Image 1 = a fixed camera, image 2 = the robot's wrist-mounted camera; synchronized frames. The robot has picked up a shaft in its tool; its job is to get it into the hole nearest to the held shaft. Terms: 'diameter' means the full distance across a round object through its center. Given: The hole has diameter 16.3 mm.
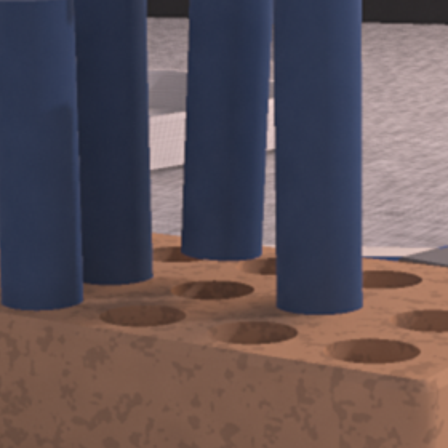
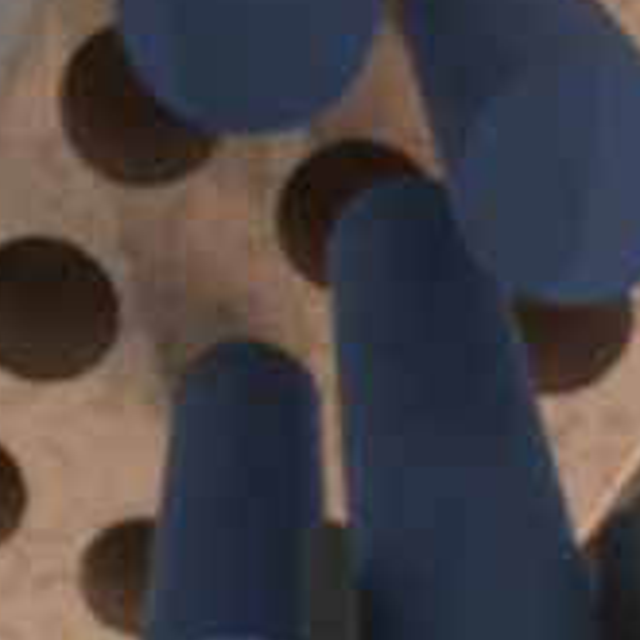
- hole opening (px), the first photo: (212, 289)
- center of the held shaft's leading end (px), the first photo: (221, 252)
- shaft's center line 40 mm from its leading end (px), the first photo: (229, 50)
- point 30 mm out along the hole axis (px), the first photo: (209, 138)
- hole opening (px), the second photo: (356, 219)
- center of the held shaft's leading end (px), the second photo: (409, 254)
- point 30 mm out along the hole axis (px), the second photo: (371, 329)
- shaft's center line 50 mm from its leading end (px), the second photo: (455, 518)
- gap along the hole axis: 0.6 cm
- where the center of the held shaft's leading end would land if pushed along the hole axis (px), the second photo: (405, 233)
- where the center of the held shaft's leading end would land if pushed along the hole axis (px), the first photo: (221, 284)

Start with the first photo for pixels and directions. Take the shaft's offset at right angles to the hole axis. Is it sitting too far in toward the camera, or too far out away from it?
Too far out away from it

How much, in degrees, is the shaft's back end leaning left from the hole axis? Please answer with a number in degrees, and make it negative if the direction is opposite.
-3

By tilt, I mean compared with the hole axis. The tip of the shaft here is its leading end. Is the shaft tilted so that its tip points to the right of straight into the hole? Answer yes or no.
no
